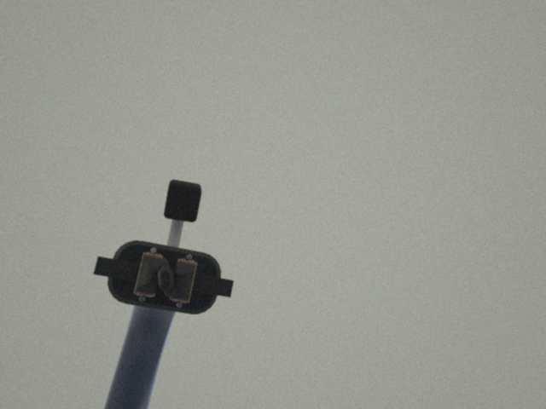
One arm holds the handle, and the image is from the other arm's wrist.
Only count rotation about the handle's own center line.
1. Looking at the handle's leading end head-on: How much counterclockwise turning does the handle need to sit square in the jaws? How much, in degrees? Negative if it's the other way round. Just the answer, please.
-17.3

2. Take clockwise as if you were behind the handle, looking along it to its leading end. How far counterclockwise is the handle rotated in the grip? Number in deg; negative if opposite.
-17.3
